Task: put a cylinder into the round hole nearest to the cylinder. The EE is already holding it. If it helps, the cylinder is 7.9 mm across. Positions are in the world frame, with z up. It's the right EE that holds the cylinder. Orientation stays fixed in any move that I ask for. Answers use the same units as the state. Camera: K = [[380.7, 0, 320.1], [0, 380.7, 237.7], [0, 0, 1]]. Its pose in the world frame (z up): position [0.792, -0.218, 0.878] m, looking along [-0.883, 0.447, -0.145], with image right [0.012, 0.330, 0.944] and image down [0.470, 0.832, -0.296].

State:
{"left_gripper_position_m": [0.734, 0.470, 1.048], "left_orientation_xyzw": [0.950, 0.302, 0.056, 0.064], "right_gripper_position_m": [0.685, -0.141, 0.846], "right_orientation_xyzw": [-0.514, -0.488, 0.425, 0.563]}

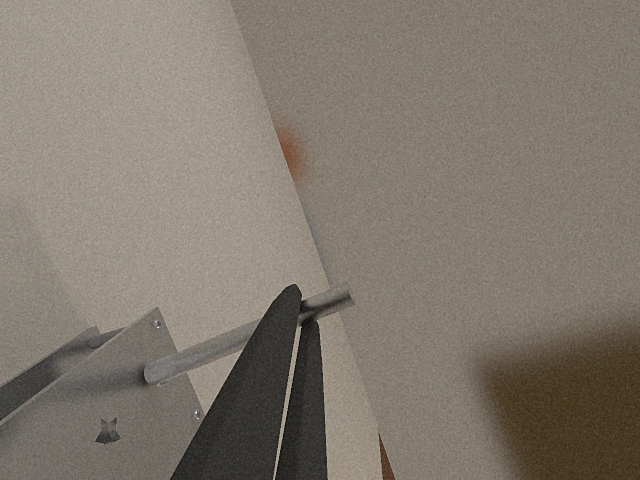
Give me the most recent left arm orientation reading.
[0.950, 0.302, 0.056, 0.064]

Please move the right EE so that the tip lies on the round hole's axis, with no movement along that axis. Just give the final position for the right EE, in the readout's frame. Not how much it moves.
[0.681, -0.136, 0.846]

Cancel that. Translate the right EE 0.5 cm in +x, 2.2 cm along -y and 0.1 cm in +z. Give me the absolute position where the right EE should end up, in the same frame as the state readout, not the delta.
[0.690, -0.163, 0.847]
